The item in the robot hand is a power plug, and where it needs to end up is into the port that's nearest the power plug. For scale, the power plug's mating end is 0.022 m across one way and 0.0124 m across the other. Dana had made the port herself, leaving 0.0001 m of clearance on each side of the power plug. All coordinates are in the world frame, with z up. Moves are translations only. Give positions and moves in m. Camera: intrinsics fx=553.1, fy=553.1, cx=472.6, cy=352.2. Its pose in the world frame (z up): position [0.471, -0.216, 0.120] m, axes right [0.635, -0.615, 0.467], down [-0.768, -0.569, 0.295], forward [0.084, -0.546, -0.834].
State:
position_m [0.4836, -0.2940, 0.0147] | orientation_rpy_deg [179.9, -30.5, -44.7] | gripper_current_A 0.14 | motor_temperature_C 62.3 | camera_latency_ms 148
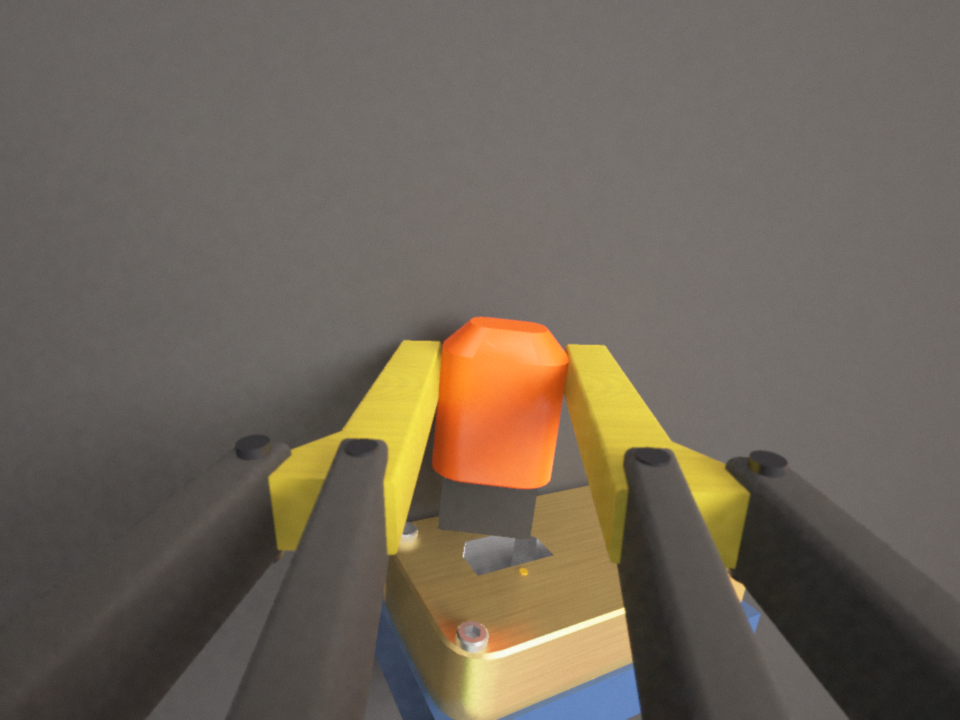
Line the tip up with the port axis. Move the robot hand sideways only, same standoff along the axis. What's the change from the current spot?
[0.0035, -0.0043, 0.0022]
